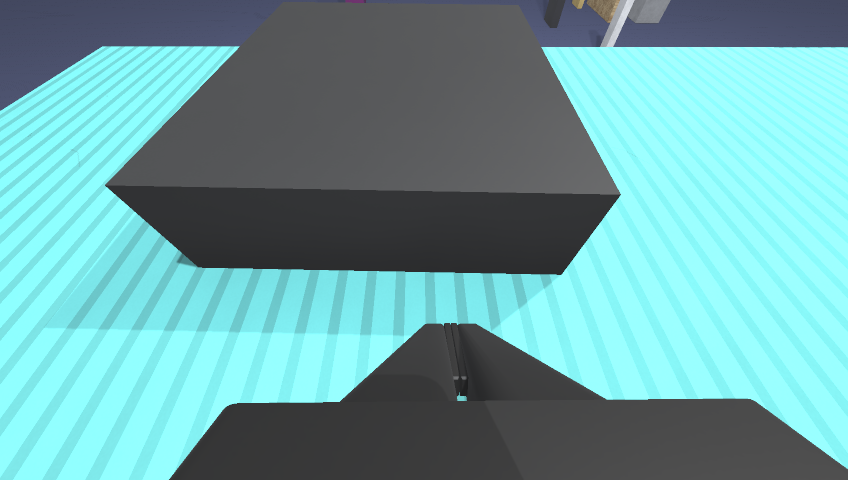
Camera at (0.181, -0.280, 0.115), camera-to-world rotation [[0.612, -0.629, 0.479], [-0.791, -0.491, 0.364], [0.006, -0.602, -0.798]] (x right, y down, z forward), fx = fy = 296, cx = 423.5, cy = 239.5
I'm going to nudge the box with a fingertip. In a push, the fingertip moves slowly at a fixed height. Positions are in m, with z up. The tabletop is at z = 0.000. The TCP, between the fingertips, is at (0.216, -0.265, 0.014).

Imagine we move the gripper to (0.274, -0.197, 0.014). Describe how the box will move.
It slides along with almost no turn.
